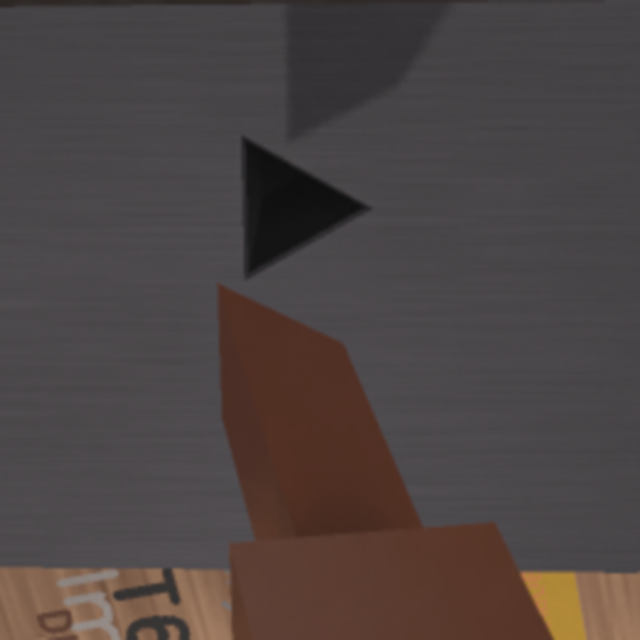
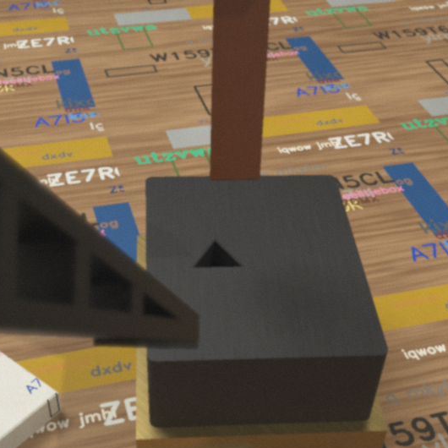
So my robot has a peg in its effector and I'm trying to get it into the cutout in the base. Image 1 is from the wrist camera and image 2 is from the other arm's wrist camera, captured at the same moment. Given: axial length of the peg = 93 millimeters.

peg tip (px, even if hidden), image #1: (260, 346)
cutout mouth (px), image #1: (286, 208)
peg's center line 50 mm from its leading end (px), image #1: (332, 561)
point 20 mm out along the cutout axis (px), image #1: (277, 265)
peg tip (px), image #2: (233, 175)
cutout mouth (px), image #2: (216, 257)
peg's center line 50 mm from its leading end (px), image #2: (239, 9)
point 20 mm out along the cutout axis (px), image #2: (218, 210)
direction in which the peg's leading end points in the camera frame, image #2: [-0.02, 0.83, 0.55]
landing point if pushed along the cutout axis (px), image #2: (228, 259)
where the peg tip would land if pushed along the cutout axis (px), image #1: (276, 240)

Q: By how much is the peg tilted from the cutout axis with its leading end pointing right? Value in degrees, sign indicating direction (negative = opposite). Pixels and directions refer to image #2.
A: 1

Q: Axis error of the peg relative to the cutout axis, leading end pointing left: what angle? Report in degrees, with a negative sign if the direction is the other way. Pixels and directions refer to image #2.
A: -1

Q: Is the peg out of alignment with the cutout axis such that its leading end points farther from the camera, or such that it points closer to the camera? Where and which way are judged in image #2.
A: closer

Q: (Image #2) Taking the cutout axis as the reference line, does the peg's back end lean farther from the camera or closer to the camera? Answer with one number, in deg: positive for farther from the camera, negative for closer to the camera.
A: 11

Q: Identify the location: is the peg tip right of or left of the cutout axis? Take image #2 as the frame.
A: right

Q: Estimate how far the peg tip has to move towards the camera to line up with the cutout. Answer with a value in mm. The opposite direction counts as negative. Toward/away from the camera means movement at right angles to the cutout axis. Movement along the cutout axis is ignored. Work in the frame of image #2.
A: -1

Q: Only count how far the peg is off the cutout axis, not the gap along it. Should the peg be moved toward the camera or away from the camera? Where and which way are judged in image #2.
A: away from the camera

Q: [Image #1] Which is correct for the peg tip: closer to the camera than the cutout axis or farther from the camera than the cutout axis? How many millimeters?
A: farther, 4 mm

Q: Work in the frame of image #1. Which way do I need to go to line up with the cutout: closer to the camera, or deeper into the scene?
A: Closer to the camera.
